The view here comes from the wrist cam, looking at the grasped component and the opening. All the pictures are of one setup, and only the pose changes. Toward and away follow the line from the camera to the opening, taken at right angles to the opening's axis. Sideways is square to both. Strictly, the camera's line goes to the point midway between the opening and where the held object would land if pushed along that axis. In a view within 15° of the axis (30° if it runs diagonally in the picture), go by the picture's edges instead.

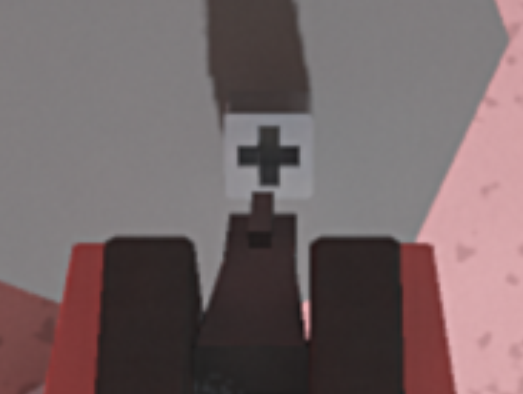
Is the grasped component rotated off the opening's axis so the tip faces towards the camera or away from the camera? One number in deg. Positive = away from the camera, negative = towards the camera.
0
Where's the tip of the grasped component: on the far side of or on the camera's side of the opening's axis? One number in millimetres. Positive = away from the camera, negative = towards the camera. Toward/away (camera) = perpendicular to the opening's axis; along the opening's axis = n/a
0.0
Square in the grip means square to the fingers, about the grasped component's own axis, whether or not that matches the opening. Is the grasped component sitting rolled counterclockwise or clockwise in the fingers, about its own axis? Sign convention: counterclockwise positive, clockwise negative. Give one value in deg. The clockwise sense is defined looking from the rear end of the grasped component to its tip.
0

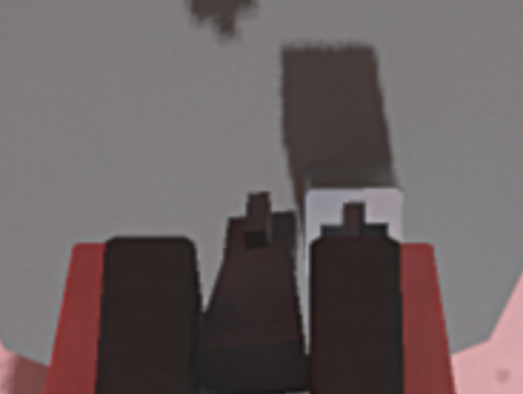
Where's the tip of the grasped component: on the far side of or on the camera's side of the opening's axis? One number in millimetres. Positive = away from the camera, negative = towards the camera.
-3.6
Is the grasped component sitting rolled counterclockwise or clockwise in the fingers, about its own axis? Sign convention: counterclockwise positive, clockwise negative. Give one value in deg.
7

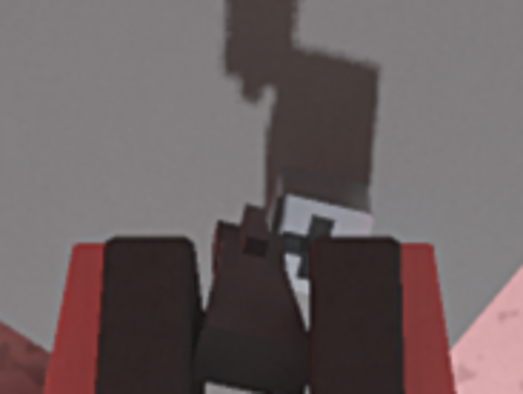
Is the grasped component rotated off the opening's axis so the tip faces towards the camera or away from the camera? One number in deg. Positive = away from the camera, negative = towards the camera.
4
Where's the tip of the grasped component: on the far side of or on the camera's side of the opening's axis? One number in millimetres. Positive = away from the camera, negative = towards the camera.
-1.1
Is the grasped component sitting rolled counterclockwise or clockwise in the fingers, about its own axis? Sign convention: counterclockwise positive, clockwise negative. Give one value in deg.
-14

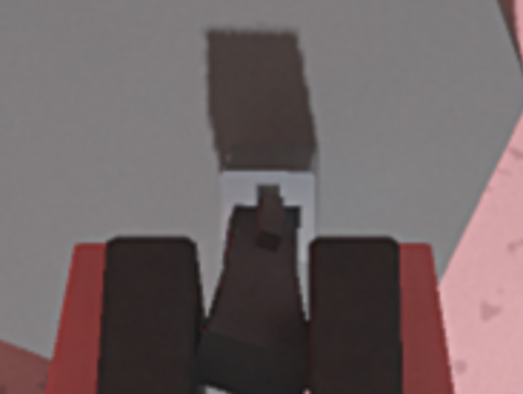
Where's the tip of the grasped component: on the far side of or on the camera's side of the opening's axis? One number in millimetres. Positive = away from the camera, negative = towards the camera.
-2.0
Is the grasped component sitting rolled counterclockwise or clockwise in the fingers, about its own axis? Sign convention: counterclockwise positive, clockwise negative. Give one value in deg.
-20

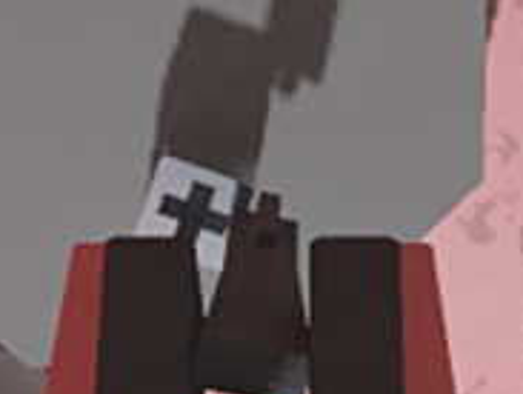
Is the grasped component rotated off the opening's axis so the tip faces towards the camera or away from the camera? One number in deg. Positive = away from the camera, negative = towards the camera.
2
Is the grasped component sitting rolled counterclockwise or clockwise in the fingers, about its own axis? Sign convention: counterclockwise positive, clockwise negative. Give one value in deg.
-13

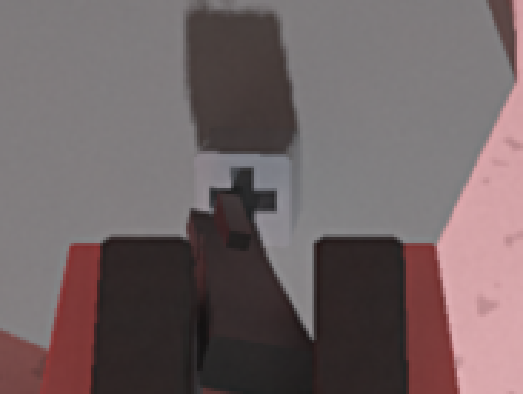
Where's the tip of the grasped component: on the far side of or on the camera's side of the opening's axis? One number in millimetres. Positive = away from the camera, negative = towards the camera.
0.8
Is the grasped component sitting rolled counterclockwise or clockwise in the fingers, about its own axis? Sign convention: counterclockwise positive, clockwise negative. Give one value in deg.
-16

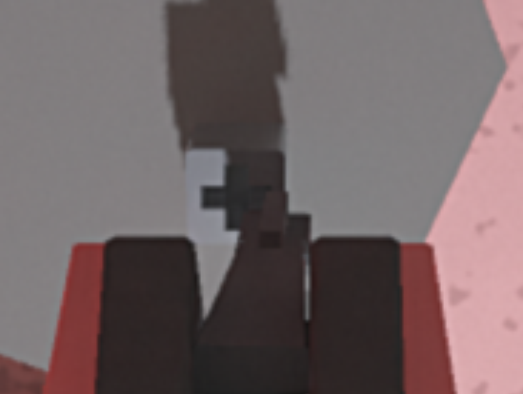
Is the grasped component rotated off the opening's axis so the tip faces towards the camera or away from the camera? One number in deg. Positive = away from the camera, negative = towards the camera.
0
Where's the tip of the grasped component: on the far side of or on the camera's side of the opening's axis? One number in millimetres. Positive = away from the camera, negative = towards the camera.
1.9
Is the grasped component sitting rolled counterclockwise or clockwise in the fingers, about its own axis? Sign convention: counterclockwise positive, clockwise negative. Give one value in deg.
0

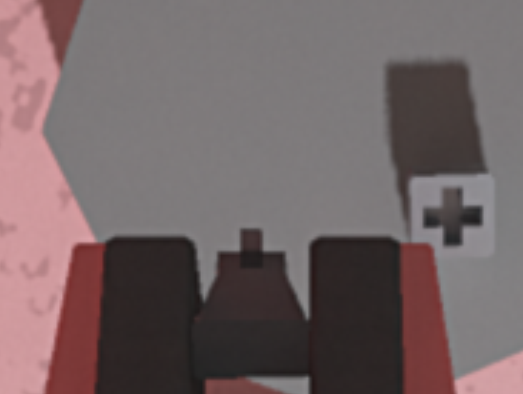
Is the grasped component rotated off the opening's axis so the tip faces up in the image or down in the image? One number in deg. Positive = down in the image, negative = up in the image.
0
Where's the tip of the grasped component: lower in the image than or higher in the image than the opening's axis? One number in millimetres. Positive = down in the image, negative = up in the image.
-0.9
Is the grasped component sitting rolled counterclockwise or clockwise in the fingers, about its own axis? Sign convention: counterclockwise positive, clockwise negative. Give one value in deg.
0
